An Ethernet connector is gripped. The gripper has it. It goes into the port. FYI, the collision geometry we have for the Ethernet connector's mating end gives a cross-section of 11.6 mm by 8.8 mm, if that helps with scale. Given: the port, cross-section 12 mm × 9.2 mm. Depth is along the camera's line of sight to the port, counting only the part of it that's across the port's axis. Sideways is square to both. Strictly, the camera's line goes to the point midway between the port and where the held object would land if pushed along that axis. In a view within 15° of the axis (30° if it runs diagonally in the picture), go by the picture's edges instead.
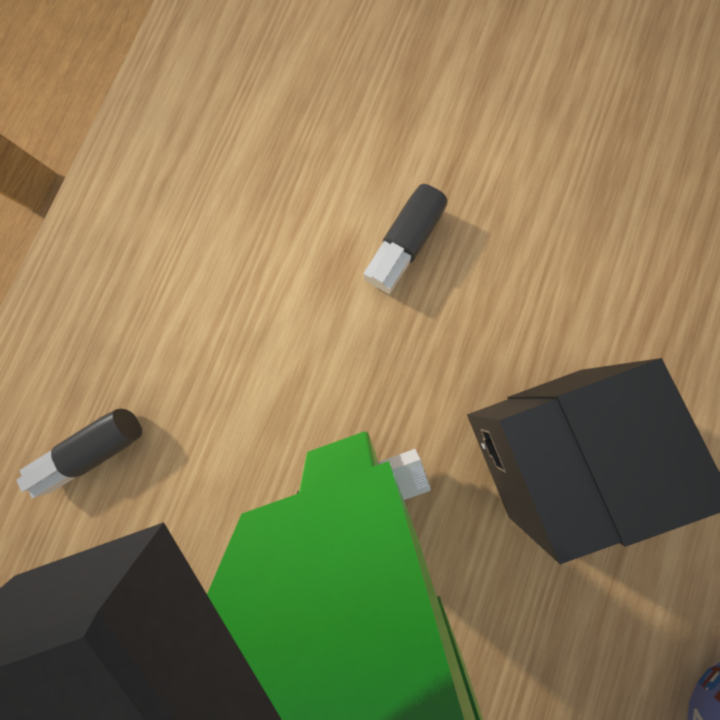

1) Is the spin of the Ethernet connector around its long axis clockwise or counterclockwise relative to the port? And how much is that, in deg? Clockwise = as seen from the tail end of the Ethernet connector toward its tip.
Clockwise, 21°

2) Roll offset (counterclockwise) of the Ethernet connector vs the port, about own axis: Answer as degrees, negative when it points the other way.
-21

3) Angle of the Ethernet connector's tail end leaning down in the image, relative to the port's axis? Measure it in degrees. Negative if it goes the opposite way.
0
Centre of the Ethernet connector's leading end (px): (423, 469)
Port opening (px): (492, 449)
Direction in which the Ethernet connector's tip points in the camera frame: [0.94, -0.34, -0.02]
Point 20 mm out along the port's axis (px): (433, 471)
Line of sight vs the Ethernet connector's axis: 87°
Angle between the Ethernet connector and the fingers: 90°
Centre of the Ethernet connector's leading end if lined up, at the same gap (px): (425, 474)
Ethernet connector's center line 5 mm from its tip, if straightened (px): (408, 474)
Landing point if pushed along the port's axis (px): (490, 444)
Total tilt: 1°
